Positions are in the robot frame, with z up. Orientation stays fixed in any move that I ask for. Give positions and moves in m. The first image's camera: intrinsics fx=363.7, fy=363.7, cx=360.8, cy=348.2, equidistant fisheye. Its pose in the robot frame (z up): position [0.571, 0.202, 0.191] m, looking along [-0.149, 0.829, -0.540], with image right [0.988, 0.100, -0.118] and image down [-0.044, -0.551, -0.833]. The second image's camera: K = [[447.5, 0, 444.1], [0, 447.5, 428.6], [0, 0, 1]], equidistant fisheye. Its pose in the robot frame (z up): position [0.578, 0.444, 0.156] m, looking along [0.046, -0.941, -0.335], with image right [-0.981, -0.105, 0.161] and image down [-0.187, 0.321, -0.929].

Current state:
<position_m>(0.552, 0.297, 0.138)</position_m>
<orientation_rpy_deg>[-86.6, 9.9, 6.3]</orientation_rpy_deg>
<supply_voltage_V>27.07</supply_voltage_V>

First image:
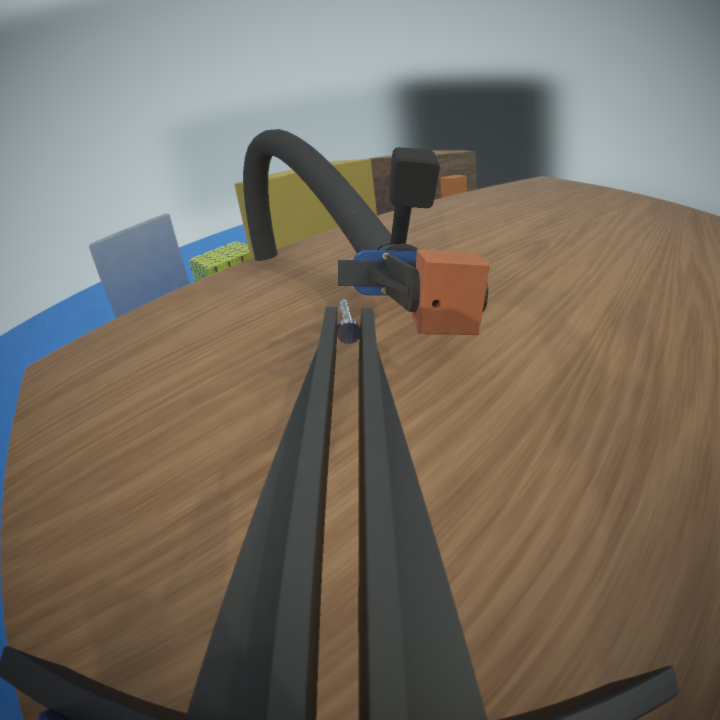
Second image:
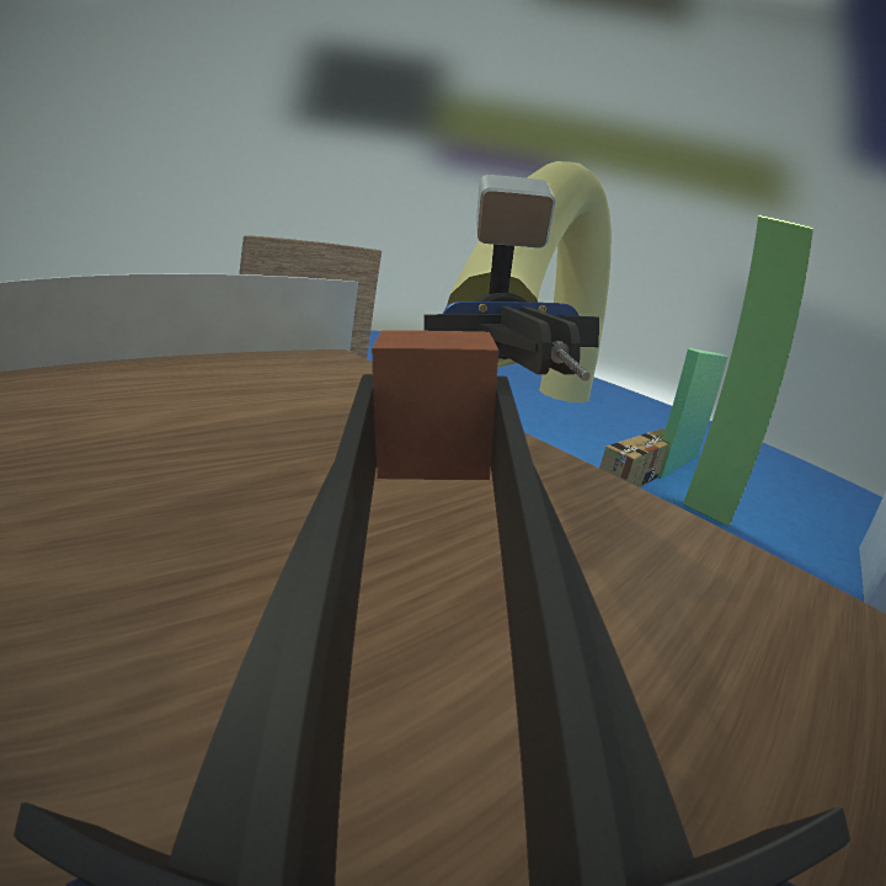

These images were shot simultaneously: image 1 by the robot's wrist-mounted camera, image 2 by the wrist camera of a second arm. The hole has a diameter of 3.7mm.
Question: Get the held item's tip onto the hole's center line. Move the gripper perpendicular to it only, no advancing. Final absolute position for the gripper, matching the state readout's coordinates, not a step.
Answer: (0.587, 0.301, 0.129)
